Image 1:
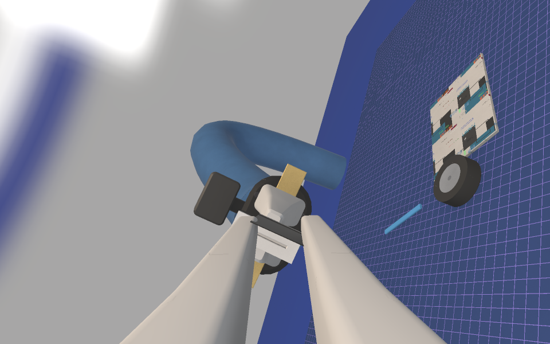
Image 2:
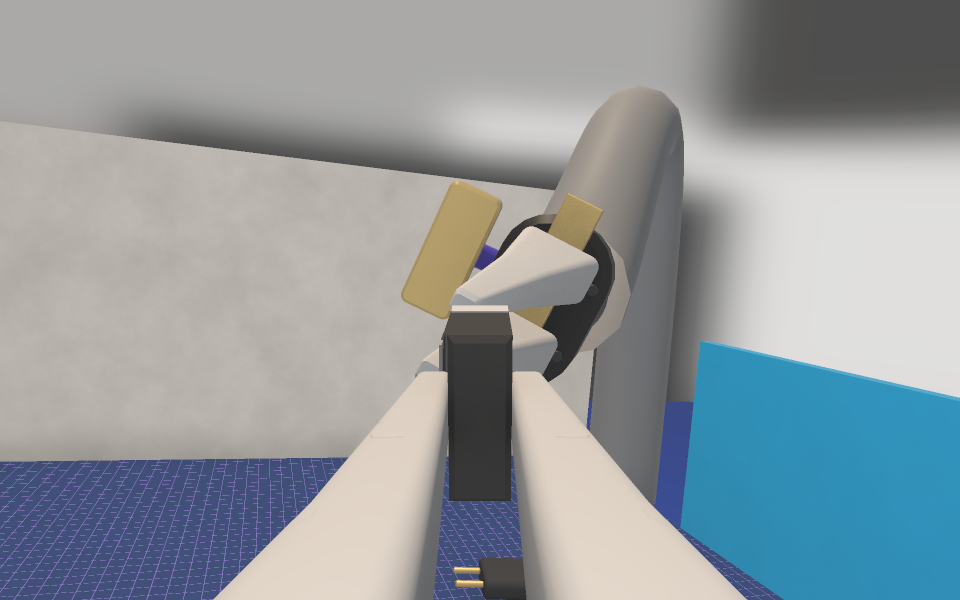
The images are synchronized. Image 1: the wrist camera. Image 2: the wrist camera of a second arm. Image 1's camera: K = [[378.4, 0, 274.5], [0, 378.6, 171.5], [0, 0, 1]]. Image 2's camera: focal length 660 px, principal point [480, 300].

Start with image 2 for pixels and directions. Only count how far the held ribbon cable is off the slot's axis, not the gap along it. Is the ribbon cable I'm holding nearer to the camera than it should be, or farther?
It's farther than it should be.
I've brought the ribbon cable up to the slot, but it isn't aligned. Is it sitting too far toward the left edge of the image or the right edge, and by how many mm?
The left edge, 8 mm
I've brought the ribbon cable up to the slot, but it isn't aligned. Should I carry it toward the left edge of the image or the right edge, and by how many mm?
The right edge, 8 mm
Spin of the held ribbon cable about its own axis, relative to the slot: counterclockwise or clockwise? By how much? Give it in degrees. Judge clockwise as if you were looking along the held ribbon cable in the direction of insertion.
1.1° counterclockwise
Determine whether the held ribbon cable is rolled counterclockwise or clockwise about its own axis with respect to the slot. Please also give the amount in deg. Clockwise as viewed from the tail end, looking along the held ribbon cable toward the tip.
1.1° counterclockwise
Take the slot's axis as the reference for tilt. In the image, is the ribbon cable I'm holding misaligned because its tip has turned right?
No
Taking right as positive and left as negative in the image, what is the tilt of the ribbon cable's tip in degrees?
-2.1°
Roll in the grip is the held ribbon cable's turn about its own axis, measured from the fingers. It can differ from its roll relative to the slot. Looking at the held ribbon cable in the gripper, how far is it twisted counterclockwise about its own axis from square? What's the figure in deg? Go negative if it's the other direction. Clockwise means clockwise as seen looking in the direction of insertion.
-24.8
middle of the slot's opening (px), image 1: [264, 237]
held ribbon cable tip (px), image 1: [280, 223]
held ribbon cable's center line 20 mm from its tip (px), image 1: [280, 227]
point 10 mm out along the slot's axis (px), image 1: [264, 238]
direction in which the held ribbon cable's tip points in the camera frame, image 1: [0.02, 0.06, 1.00]
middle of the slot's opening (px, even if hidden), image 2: [479, 378]
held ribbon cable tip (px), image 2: [440, 391]
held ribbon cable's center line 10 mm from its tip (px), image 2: [444, 376]
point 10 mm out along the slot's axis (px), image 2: [479, 363]
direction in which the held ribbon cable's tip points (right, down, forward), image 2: [-0.04, 0.22, -0.97]
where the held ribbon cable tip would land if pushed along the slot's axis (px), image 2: [439, 395]
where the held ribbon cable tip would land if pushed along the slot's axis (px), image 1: [280, 223]
